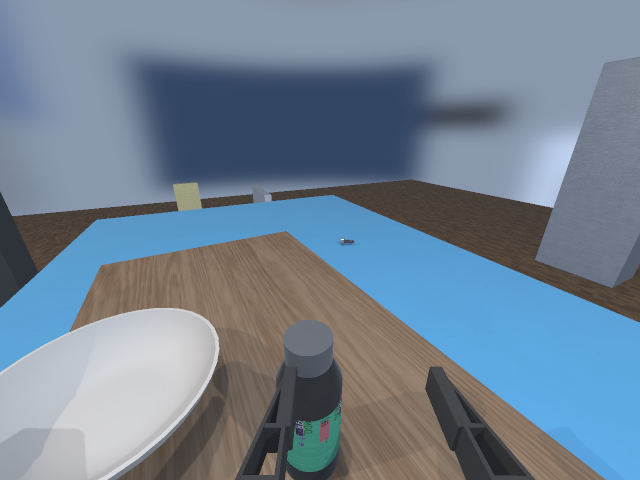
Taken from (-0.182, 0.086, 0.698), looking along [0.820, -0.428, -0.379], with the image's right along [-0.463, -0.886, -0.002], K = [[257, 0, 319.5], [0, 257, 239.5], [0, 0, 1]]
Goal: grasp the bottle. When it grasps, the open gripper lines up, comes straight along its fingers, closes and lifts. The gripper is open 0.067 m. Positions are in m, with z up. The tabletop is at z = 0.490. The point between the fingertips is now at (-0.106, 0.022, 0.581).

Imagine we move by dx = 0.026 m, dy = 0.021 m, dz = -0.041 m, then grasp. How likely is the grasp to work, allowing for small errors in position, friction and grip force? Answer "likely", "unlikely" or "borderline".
likely

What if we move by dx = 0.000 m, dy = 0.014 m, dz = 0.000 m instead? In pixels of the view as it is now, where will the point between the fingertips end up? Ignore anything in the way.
(338, 389)

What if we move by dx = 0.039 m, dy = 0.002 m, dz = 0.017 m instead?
(323, 310)

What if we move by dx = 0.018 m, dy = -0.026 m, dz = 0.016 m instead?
(381, 318)

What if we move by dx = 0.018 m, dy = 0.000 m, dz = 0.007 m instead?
(343, 344)

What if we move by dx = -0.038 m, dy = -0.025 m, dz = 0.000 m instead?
(459, 420)

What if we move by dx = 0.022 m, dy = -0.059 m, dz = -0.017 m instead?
(410, 337)

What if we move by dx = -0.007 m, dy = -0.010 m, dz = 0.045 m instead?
(395, 308)

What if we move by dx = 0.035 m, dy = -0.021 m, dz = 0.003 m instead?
(357, 320)
